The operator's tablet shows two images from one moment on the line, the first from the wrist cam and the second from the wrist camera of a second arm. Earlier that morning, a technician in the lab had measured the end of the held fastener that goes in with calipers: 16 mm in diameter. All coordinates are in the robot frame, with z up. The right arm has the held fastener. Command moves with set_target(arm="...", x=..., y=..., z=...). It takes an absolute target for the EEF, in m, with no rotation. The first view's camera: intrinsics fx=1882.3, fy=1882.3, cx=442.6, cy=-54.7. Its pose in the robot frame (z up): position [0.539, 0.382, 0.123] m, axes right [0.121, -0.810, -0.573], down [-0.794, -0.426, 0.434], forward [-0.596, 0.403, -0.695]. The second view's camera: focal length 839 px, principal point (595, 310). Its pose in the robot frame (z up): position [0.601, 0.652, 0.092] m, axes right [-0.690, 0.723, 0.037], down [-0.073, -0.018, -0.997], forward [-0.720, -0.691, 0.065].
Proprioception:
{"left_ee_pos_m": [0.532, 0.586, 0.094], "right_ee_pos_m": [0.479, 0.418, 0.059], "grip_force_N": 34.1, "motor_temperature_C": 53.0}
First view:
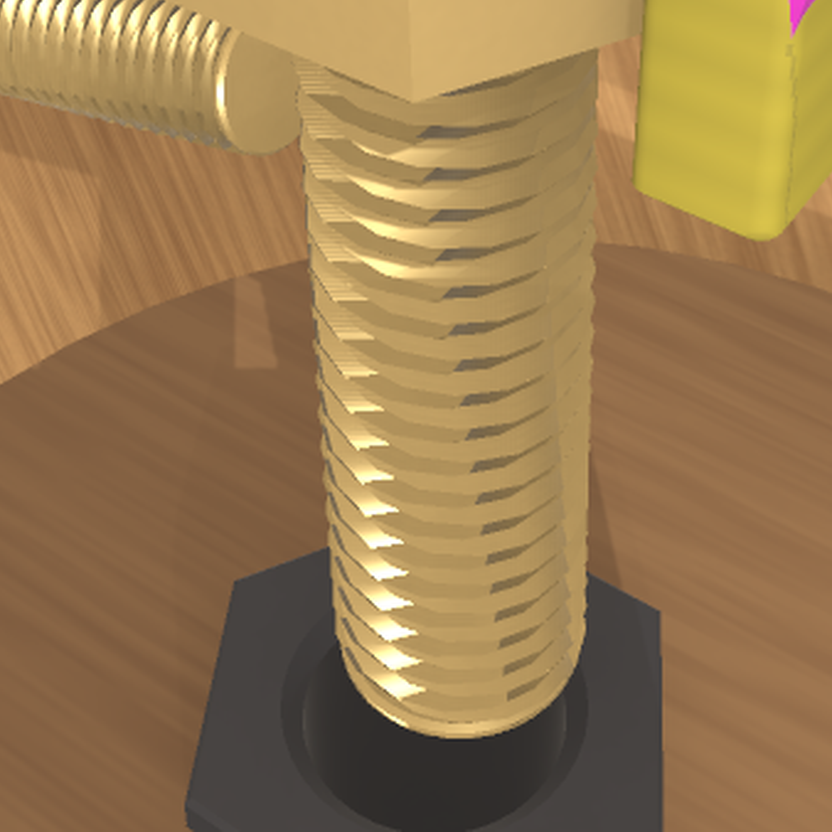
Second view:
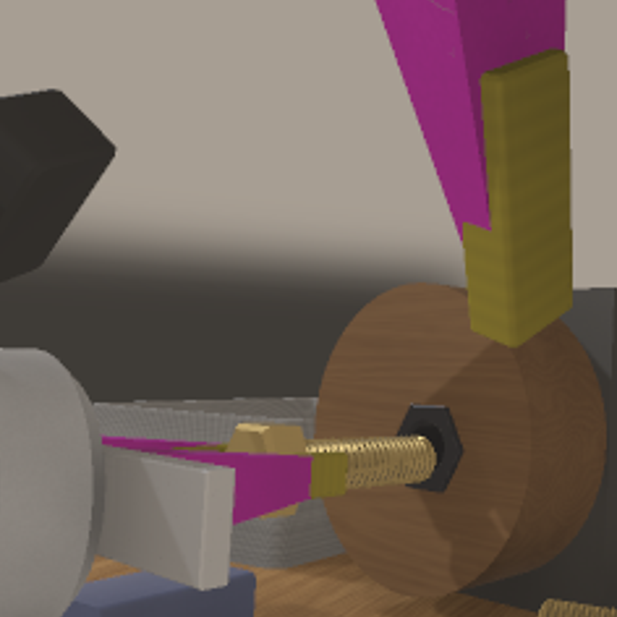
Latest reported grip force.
34.1 N

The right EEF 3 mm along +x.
set_target(arm="right", x=0.482, y=0.418, z=0.059)

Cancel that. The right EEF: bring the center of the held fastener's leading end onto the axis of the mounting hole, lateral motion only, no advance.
set_target(arm="right", x=0.479, y=0.418, z=0.063)
